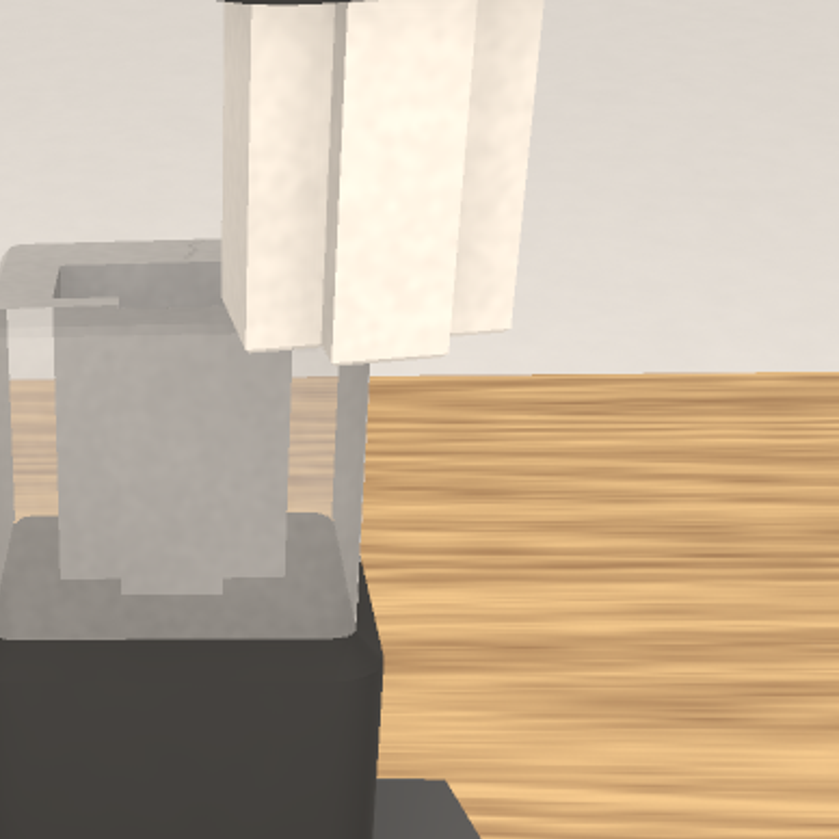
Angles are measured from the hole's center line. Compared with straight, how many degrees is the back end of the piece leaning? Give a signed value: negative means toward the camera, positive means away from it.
-6.0°
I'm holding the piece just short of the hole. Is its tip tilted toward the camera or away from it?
Away from the camera.
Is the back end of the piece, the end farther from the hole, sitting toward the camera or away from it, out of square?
Toward the camera
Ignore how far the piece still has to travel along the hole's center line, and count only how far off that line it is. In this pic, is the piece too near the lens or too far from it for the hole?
Too near
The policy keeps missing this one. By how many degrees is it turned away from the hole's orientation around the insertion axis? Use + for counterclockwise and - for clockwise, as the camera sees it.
7.9°
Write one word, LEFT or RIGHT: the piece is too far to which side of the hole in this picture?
RIGHT
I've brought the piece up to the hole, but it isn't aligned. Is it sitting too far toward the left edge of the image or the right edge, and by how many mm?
The right edge, 9.0 mm
